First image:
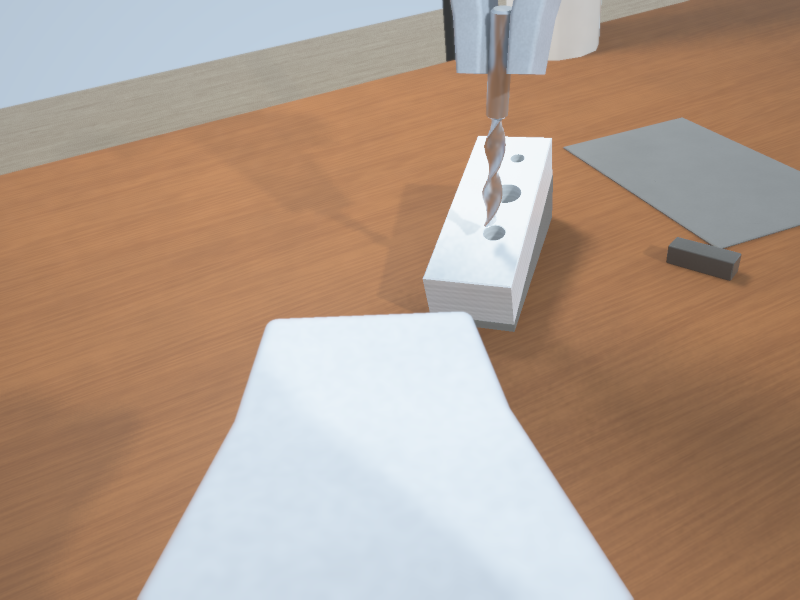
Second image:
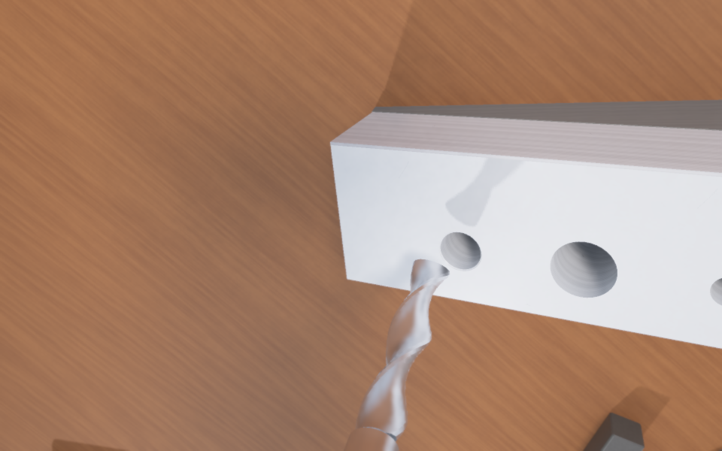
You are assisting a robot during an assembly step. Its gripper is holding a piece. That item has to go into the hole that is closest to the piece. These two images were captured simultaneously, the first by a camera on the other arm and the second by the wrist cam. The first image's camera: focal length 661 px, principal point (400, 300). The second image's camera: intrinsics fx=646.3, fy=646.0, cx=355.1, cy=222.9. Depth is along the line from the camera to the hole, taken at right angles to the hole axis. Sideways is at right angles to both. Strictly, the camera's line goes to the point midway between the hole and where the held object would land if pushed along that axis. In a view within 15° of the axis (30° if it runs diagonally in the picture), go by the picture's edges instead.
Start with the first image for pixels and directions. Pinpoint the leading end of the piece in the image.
(490, 222)
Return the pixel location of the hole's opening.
(494, 232)
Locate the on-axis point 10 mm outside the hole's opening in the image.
(492, 213)
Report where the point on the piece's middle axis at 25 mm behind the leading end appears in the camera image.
(493, 164)
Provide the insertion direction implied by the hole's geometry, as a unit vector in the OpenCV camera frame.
[0.18, 0.67, 0.72]
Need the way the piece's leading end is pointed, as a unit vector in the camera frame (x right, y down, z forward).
[0.04, 0.77, 0.63]
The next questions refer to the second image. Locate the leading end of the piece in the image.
(431, 267)
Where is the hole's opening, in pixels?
(459, 251)
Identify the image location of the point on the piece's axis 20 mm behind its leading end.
(409, 334)
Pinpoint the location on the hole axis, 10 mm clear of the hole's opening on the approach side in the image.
(443, 275)
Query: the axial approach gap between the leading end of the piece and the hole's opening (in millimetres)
8.2
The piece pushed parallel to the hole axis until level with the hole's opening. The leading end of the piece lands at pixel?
(445, 248)
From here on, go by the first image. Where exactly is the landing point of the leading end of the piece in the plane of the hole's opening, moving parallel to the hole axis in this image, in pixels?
(492, 237)
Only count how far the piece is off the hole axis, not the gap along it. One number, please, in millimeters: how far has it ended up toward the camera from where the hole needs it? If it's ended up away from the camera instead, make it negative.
+2.9 mm
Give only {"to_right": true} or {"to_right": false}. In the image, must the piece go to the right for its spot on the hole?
{"to_right": true}
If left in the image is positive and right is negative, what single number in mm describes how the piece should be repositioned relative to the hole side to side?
-1.0 mm
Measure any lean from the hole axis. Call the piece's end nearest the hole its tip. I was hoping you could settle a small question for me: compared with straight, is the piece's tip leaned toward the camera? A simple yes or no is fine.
Yes
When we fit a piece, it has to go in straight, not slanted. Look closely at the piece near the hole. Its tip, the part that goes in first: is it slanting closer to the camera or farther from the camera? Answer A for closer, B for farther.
A
